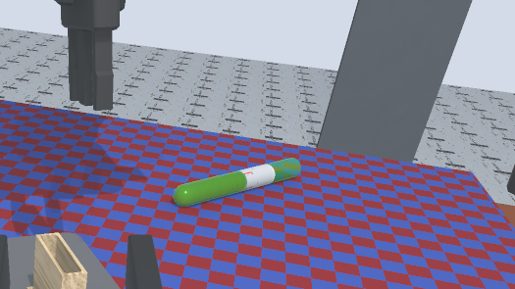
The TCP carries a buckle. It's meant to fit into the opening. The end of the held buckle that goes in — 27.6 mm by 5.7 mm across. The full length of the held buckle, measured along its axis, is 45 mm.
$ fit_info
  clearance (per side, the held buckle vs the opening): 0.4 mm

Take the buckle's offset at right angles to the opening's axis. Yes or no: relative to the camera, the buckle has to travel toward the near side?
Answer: Yes

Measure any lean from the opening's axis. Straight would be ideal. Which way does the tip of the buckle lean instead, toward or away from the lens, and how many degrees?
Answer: Toward the lens, 6°

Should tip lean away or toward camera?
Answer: away

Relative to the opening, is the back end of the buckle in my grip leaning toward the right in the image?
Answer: No

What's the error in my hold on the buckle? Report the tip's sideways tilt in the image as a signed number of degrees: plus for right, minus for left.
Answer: 6°

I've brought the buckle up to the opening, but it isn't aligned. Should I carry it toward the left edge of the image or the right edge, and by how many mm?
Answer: The left edge, 6 mm
